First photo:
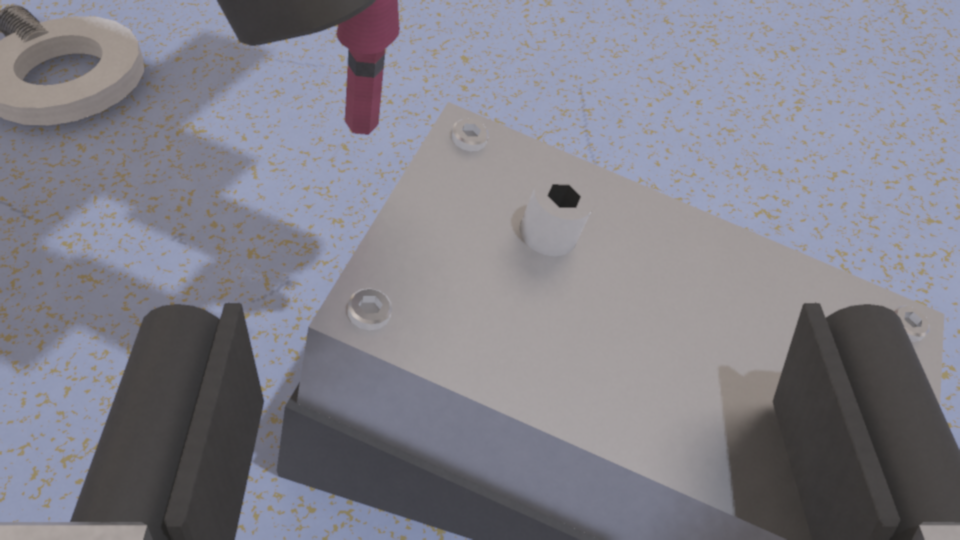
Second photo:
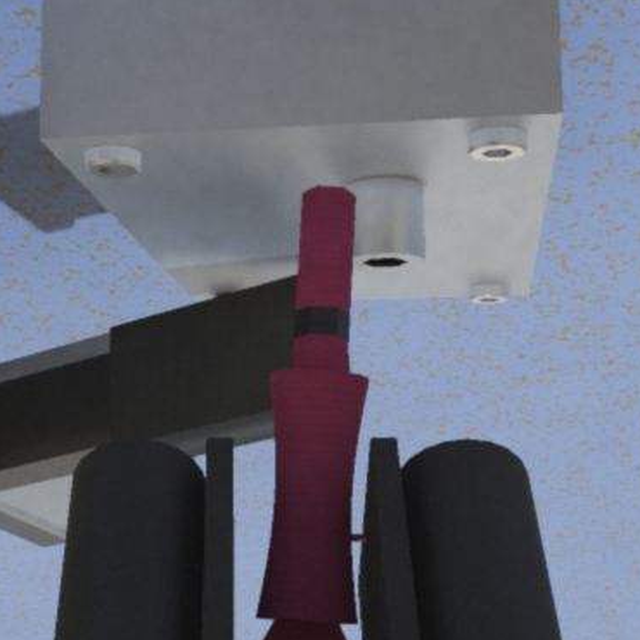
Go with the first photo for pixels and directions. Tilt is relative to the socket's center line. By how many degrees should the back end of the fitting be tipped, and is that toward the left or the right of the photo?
4°, toward the right.
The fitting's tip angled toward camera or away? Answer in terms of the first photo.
away
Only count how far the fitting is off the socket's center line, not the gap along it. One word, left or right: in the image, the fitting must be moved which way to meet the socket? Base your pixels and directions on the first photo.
right
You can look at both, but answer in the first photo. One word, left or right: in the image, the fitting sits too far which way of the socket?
left
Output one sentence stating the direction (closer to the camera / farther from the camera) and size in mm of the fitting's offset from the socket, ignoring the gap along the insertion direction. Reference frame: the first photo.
The fitting is 2 mm farther from the camera.
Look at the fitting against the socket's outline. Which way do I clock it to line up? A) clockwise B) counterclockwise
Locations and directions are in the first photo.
B
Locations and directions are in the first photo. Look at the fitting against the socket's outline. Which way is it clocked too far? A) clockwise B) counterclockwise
A
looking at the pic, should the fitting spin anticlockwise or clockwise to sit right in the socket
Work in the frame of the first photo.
anticlockwise
